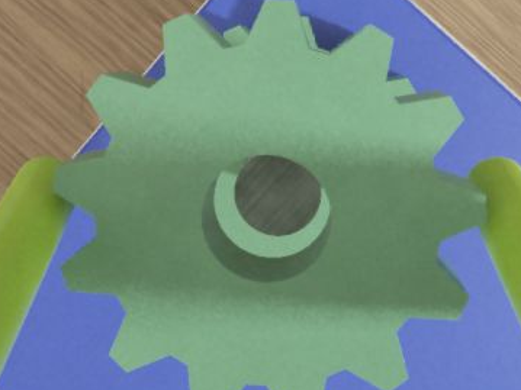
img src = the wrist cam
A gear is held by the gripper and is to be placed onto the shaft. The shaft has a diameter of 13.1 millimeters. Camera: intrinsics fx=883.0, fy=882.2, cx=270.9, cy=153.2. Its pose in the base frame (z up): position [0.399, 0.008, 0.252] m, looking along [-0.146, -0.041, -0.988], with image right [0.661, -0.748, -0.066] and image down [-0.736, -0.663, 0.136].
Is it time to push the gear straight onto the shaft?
Yes. It's lined up and straight, so slide it straight on.

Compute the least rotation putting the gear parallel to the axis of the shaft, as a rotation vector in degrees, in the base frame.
[0, -1, 0]

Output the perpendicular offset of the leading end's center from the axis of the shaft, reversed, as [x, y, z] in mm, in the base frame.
[-0.6, -0.7, 0.0]

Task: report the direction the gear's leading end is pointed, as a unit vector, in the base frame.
[-0.01, 0.00, -1.00]
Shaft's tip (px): (277, 193)
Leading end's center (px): (272, 200)
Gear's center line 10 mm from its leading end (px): (267, 215)
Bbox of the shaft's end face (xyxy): [234, 150, 321, 235]
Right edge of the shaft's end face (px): (321, 193)
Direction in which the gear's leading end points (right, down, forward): [0.06, -0.13, 0.99]
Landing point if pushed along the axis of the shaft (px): (276, 187)
